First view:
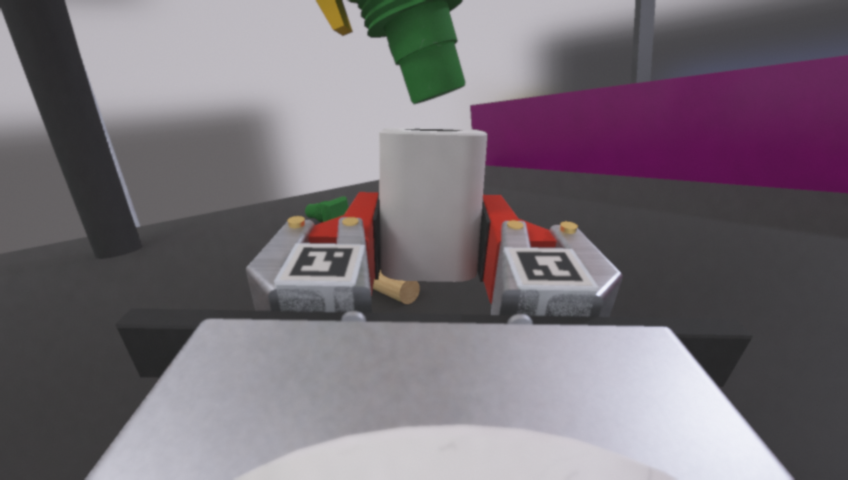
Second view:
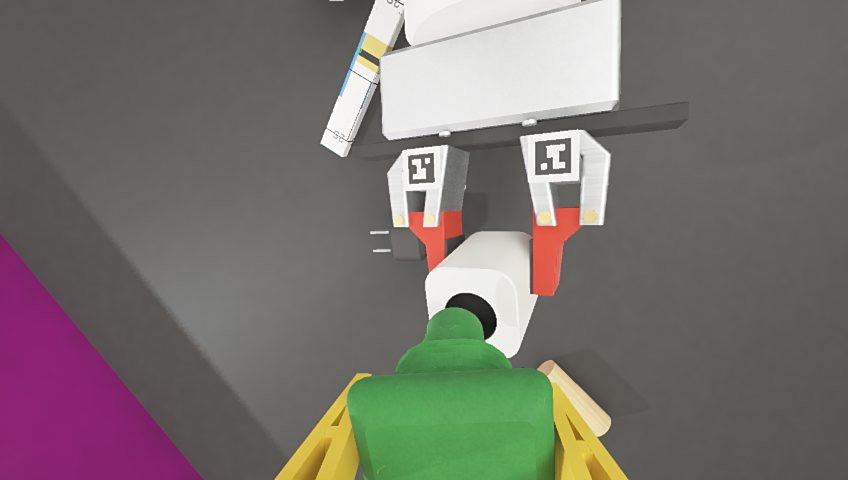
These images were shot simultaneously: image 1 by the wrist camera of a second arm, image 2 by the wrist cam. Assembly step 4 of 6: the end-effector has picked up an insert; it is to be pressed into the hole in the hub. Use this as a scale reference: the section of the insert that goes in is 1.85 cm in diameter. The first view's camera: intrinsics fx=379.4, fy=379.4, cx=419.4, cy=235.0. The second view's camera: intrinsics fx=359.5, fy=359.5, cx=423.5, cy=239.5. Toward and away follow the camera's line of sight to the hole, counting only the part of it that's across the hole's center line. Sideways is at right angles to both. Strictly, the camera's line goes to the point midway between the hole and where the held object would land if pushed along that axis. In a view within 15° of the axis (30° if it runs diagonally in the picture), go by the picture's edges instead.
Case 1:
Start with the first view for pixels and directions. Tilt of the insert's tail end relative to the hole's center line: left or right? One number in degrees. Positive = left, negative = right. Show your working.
Tip at (439,95)
20 mm back along its center line: (419,30)
If it were straight, that would be at (441,26)
The difference has a component of 22.1 px left
At about 3.23 px/mm, that's 22.1 / 3.23 = 6.8 mm
Its tail end leans asin(6.8 / 20) = 20° that way, so its tip points right
Answer: 20

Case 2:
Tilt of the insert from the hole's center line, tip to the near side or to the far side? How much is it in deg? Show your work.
If it were straight, the insert would be seen about 93° from end-on
It's seen about 93° from end-on
Its tail end leans 93 - 93 = 0°
Answer: 0°

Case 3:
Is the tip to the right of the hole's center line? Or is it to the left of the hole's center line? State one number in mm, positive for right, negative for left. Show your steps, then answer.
Tip at (439,95), hole at (433,129)
Gap along the axis ≈ 10.9 mm
Pushed straight in, it lands at (437,130)
Its miss has a component of 4.9 px right
Scale that way ≈ 3.0 px/mm
Offset = 4.9 / 3.0 = 1.6 mm
Answer: 1.6
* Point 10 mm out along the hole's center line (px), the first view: (433,98)
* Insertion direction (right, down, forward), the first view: [-0.02, 0.95, 0.30]
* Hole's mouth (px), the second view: (469,317)
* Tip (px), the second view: (454,331)
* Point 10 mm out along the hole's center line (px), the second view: (460,332)
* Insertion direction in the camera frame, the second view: [0.42, -0.29, 0.86]
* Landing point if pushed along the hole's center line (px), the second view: (465,315)
